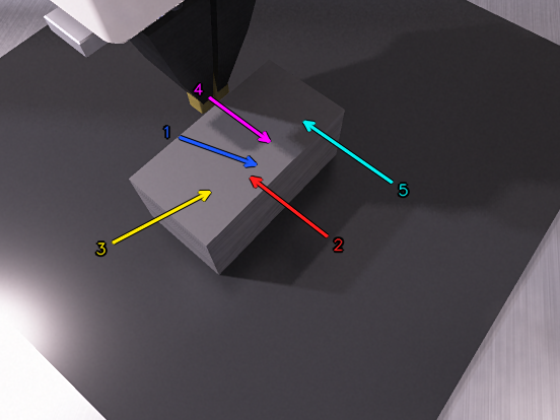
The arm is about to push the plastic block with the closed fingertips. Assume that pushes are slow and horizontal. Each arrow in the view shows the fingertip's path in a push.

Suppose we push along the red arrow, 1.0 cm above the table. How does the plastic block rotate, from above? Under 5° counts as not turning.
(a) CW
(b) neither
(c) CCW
b
